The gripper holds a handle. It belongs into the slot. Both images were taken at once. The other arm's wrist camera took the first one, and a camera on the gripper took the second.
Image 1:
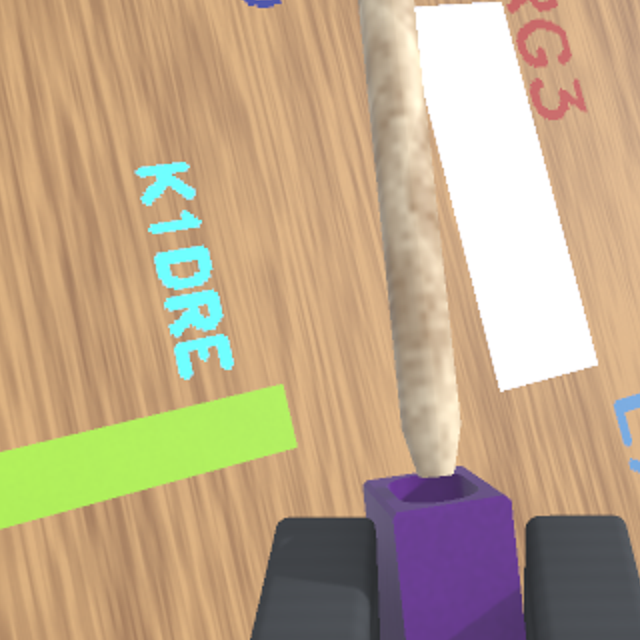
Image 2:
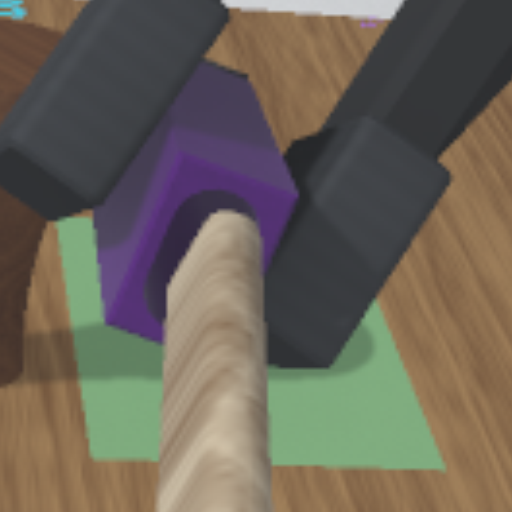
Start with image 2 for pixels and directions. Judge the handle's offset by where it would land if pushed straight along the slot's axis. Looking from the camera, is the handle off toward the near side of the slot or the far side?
Near side

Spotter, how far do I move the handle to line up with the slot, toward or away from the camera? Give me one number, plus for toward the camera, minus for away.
-1.7 mm

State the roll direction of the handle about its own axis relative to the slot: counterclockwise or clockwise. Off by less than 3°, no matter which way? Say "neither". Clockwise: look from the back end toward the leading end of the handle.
clockwise

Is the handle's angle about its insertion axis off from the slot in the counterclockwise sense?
No.

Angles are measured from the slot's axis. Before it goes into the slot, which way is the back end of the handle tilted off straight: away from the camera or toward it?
The back end is tilted 6° away from the camera.

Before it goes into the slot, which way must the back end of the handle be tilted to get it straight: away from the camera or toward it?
The back end must be tilted 6° toward the camera.

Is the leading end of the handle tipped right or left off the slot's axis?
right
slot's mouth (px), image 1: [431, 487]
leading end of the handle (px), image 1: [435, 475]
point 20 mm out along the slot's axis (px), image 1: [407, 256]
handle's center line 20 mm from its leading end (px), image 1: [411, 242]
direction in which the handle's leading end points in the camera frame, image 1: [0.11, 0.98, -0.17]
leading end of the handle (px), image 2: [213, 243]
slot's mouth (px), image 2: [201, 261]
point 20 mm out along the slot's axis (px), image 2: [226, 359]
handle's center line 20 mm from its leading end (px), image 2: [213, 374]
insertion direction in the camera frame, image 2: [-0.08, -0.25, 0.96]
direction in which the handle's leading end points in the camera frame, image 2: [0.00, -0.37, 0.93]
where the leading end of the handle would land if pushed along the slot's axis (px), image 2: [212, 237]
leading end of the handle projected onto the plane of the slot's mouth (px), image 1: [437, 491]
